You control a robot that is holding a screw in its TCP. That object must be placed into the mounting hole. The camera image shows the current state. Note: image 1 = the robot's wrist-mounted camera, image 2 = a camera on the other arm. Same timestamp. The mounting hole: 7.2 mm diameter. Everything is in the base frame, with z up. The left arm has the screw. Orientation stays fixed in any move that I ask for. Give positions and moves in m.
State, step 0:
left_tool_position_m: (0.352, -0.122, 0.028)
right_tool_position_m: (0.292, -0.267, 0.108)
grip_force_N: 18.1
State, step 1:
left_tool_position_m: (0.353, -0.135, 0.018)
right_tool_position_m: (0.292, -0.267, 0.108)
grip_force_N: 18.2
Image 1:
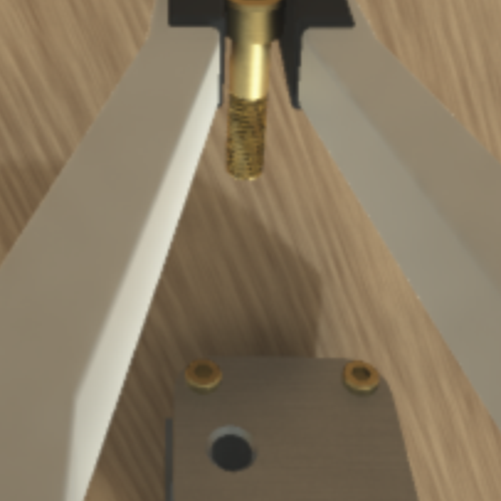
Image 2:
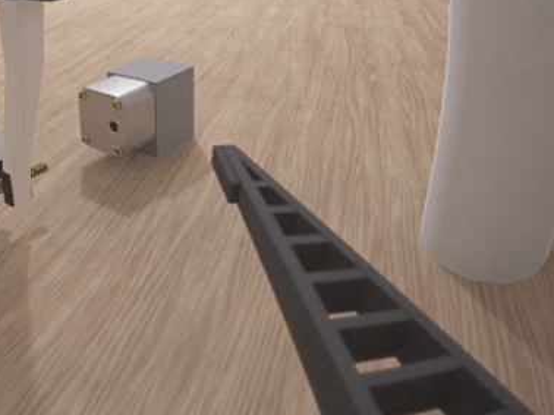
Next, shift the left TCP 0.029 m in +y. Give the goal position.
(0.353, -0.106, 0.018)
